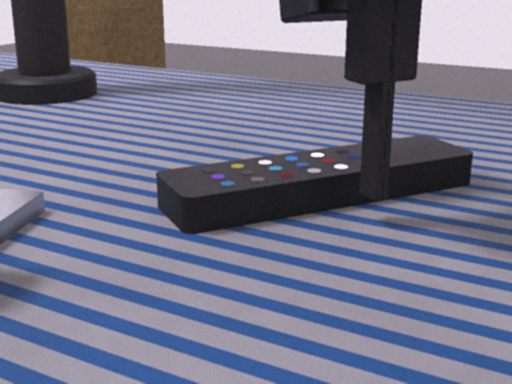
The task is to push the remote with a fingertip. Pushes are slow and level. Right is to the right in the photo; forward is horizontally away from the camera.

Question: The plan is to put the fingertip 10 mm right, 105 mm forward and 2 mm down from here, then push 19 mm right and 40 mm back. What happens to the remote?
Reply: It slides, and turns clockwise by about 15° (seen from above).
